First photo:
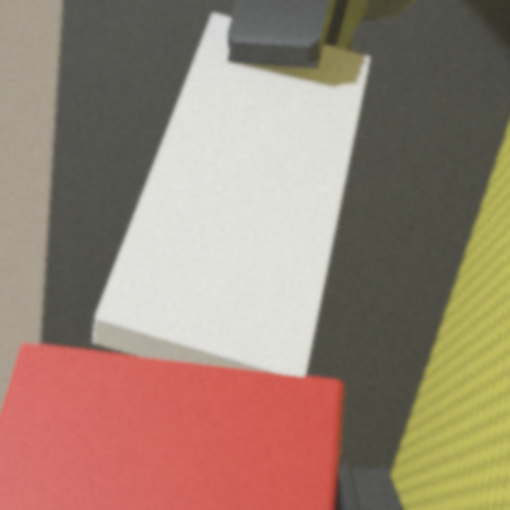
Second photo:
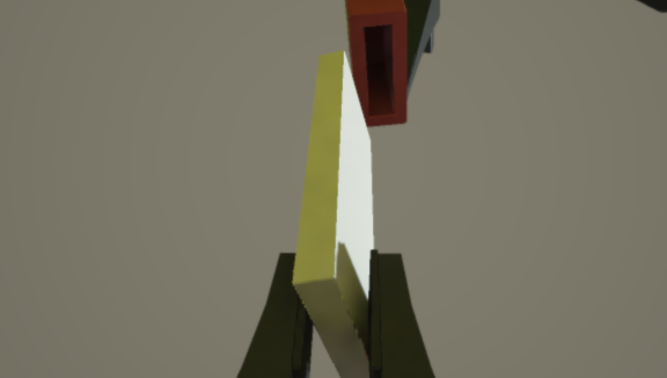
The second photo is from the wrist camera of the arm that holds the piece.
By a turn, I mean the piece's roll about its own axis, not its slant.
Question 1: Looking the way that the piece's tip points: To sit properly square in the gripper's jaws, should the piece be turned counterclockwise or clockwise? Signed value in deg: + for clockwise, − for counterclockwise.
14
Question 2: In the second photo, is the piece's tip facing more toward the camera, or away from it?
Away
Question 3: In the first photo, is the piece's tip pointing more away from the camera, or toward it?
Toward
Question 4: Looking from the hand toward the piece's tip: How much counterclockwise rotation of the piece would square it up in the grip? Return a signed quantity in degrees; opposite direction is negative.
-14
